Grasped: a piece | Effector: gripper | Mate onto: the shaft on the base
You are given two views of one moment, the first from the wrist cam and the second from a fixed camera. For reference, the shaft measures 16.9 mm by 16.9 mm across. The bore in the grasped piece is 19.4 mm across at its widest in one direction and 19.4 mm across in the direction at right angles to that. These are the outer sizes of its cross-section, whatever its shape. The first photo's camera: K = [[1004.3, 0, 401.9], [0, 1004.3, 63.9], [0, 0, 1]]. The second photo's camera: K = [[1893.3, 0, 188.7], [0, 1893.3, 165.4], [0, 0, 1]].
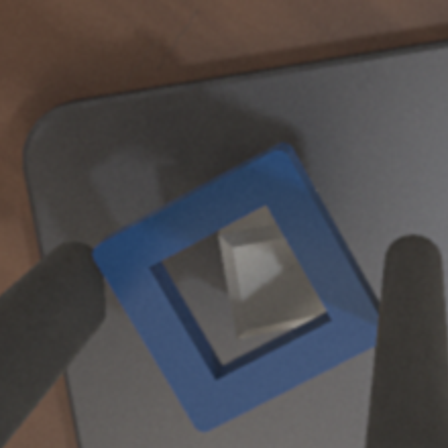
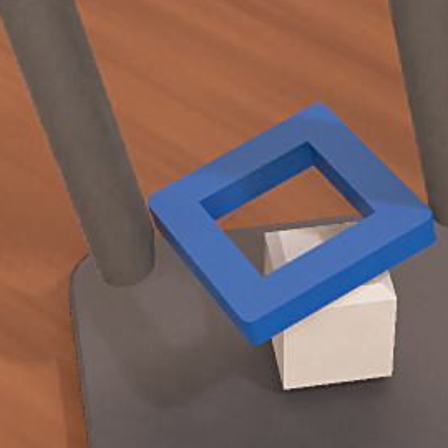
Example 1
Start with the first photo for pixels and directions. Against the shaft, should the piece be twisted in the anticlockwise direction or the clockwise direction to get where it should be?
clockwise

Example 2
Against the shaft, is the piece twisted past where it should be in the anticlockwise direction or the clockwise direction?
anticlockwise

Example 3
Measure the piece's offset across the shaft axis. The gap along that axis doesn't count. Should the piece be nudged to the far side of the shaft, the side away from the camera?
Yes

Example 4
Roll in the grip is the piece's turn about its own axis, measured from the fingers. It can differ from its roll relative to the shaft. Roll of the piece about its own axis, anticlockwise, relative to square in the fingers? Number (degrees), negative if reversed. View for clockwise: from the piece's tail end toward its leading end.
27

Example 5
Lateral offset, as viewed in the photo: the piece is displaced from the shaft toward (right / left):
Left

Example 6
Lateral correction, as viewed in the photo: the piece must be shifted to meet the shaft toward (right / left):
Right
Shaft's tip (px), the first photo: (282, 280)
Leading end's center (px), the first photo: (246, 281)
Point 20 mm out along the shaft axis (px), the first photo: (291, 327)
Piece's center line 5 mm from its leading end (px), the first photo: (240, 293)
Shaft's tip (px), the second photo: (329, 256)
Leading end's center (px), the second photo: (292, 231)
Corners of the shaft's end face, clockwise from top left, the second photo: (278, 231), (363, 220), (382, 283), (294, 294)
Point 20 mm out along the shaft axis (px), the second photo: (332, 159)
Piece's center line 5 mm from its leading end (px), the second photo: (286, 208)
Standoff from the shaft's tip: 4.0 mm
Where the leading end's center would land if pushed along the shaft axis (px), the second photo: (292, 250)
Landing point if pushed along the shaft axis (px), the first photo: (246, 272)
